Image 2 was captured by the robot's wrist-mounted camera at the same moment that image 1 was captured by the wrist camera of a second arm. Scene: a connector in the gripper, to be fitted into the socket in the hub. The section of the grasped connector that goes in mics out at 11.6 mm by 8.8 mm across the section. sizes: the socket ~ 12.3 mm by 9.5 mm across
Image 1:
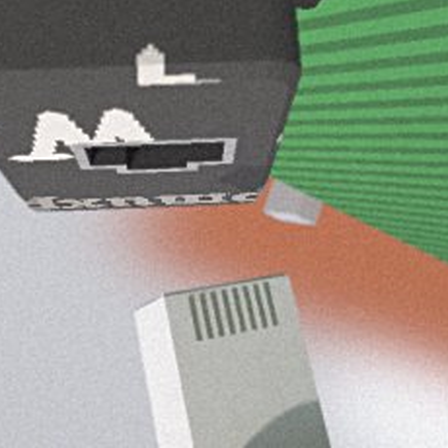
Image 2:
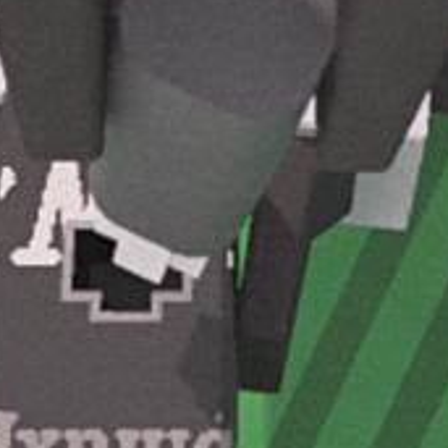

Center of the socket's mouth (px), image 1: (155, 153)
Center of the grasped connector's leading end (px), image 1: (210, 290)
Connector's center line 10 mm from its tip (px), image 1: (238, 418)
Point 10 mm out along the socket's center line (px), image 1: (158, 269)
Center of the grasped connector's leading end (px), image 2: (159, 226)
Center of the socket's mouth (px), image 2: (127, 260)
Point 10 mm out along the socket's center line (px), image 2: (118, 234)
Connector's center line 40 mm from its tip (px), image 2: (212, 73)
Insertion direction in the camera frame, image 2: [0.00, 0.36, 0.93]
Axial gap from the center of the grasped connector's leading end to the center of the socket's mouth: 11.9 mm
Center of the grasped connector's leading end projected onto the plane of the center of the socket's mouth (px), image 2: (167, 257)
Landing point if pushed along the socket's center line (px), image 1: (203, 151)
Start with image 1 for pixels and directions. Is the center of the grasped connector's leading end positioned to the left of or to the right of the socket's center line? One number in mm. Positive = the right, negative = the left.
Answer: +4.4
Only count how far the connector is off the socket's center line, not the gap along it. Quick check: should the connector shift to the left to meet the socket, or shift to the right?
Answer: It should shift to the left.
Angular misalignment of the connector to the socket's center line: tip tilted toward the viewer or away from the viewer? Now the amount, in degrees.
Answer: 0°
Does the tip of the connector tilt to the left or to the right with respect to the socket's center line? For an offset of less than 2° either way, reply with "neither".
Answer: Left
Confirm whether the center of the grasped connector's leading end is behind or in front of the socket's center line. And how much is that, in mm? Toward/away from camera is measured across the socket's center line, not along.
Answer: In front, 0.3 mm
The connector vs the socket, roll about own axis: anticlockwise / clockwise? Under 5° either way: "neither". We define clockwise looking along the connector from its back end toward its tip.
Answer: Clockwise
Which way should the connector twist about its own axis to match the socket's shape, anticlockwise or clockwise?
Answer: Anticlockwise
